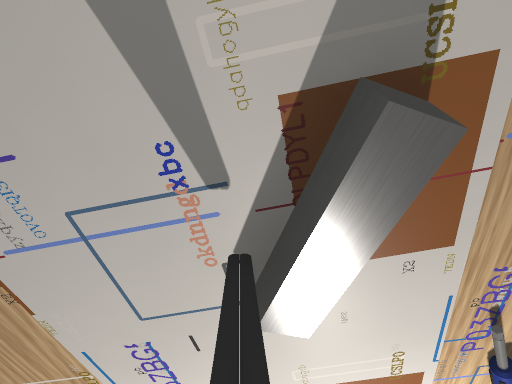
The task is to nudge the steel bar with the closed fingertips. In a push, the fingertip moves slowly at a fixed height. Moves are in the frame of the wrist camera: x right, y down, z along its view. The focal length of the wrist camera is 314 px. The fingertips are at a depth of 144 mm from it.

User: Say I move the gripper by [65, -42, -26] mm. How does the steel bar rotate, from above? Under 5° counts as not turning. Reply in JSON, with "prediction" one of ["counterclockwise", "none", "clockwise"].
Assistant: {"prediction": "clockwise"}
